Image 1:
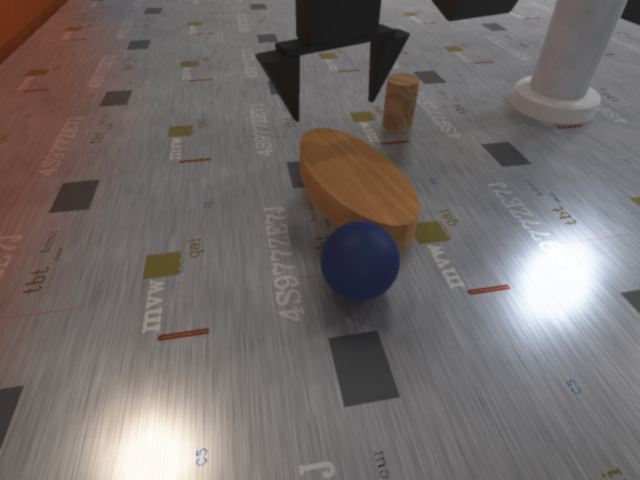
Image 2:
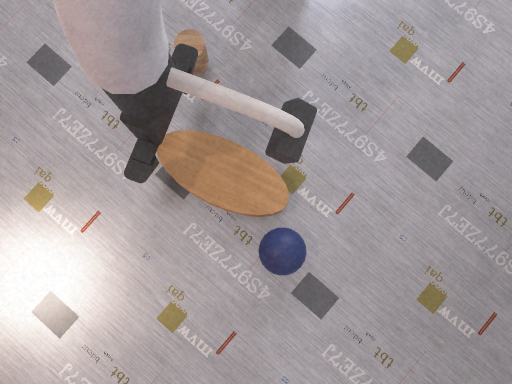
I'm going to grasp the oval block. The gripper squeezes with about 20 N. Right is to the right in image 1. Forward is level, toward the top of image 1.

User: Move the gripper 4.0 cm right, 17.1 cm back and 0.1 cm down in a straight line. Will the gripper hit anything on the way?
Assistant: Yes.
